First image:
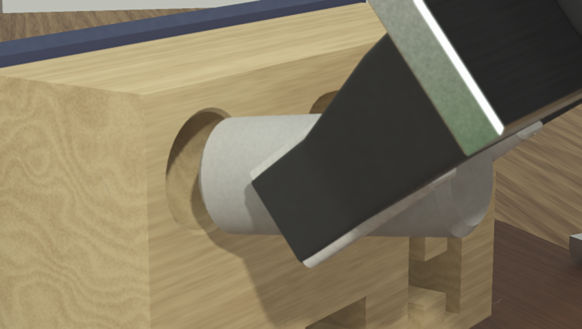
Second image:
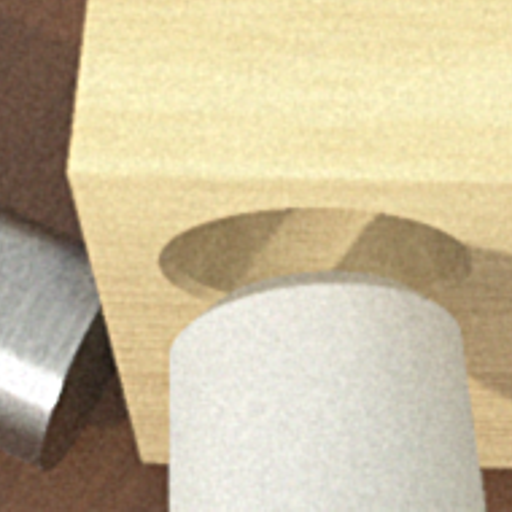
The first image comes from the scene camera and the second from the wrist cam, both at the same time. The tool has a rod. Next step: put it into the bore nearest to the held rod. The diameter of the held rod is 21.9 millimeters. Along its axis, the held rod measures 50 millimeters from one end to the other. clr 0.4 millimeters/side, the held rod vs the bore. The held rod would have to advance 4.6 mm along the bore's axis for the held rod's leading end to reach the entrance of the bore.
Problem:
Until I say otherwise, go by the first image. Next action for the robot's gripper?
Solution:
Tilt the rod's tail end 9 degrees toward the bottom of the picture, pivoting on its tip. Then push it straight in.
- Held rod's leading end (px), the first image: [226, 175]
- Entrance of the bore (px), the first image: [206, 171]
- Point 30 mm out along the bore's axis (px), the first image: [340, 194]
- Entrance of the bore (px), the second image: [315, 267]
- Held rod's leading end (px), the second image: [314, 326]
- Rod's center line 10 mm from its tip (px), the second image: [323, 460]
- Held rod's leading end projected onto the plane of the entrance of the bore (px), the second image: [315, 268]
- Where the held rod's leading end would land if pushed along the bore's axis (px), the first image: [206, 172]

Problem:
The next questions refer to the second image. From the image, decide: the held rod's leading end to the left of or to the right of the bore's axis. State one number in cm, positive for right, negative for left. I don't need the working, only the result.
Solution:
0.0
